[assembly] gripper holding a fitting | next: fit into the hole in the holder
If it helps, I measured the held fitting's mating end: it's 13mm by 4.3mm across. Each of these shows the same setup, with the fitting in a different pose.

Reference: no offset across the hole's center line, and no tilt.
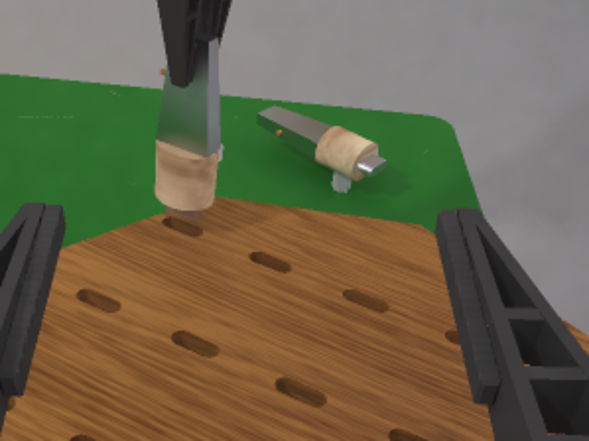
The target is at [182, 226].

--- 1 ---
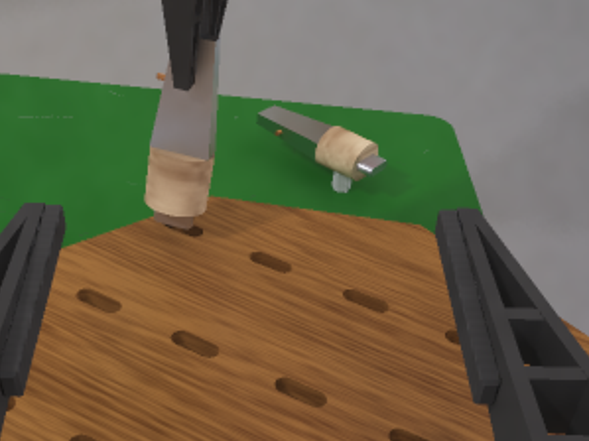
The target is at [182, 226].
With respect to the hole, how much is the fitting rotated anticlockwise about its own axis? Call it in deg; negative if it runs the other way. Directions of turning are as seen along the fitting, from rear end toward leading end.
14

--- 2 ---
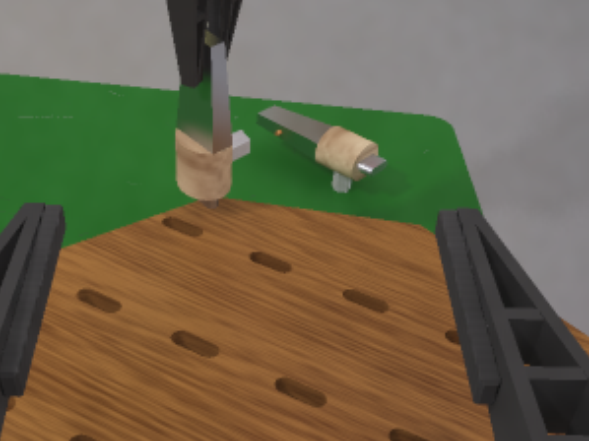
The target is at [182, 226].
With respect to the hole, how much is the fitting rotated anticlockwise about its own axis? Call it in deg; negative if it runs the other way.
-20

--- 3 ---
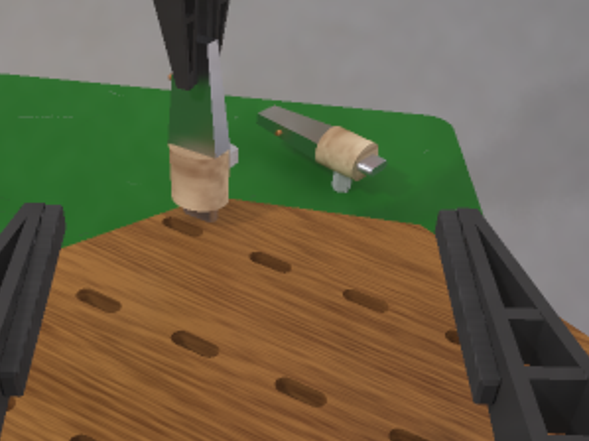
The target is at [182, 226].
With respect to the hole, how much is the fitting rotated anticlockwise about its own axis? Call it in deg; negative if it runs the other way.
-5

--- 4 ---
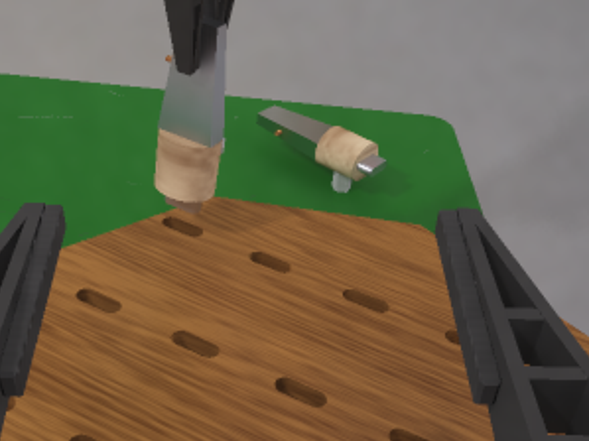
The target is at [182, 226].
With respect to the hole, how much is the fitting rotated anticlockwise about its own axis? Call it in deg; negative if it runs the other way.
0
